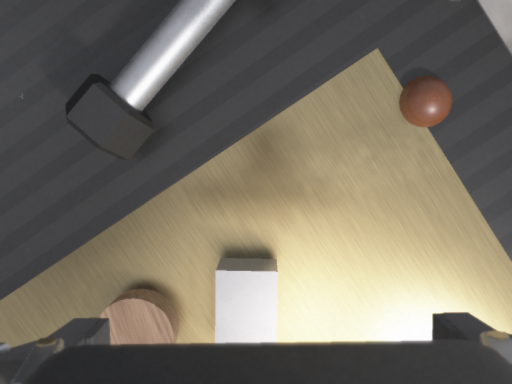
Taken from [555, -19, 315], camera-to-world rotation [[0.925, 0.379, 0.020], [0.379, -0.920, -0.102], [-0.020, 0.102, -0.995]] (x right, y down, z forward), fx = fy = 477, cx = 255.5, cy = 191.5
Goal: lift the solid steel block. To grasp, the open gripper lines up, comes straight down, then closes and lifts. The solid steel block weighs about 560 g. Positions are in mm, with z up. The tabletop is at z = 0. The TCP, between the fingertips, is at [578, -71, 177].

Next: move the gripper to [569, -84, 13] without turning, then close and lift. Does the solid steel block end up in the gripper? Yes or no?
No
